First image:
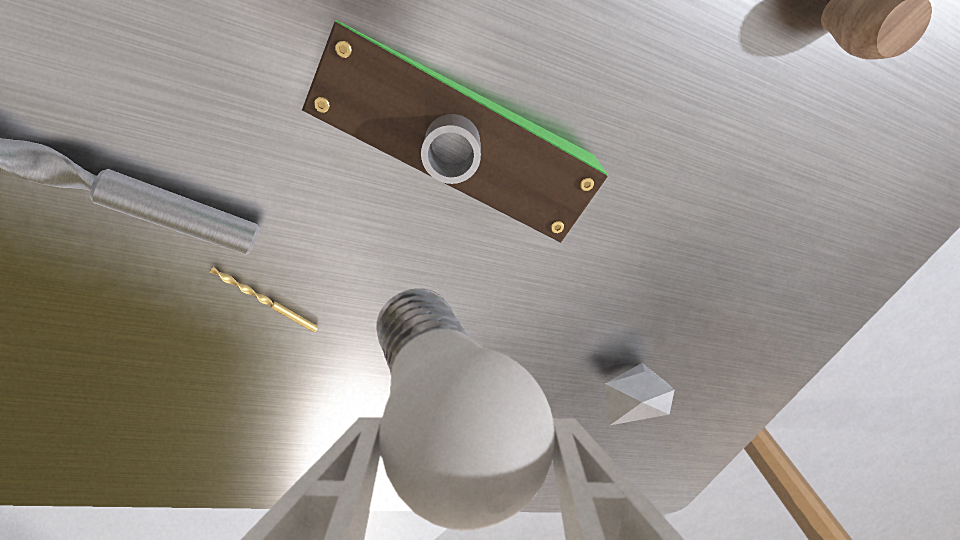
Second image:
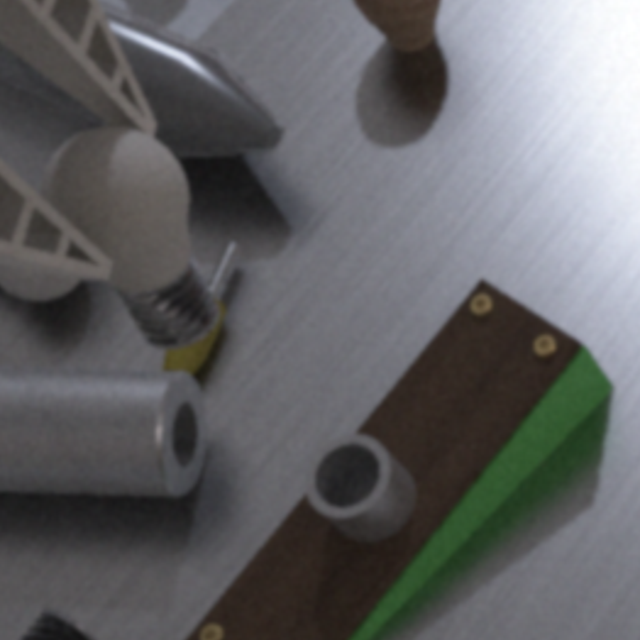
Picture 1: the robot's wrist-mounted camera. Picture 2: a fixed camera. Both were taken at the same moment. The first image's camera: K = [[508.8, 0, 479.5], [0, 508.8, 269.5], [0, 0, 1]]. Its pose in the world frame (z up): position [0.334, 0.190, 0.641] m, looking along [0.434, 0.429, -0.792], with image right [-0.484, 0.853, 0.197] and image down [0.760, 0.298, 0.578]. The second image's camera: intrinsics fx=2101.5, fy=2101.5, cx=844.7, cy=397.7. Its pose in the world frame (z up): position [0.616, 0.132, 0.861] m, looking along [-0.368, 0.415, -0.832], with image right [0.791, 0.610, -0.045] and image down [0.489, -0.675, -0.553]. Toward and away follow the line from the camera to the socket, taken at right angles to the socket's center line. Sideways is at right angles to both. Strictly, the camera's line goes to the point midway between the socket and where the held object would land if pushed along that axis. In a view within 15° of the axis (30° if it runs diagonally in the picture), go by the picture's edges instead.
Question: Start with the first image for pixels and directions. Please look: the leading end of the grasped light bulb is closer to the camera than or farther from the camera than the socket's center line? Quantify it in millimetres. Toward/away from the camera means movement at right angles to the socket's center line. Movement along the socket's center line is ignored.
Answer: 5.0 mm farther

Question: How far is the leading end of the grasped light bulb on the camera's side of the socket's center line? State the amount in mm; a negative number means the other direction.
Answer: -5.0

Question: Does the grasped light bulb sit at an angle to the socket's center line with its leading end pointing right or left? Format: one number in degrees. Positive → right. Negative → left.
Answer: -19

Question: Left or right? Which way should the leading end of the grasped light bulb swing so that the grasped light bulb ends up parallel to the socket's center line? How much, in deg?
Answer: 19 degrees right

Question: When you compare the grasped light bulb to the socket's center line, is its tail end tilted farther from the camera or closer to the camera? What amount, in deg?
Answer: 6 degrees closer
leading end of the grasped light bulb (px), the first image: x=413, y=320
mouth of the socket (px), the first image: x=450, y=155
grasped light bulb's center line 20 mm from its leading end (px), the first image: x=447, y=391
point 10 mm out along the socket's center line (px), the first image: x=449, y=165
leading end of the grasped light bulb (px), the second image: x=181, y=323
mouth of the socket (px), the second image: x=347, y=475
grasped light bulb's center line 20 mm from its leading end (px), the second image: x=136, y=237
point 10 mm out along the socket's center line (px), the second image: x=328, y=457
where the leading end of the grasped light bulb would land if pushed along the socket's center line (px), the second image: x=363, y=493
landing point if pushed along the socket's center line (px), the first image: x=439, y=169
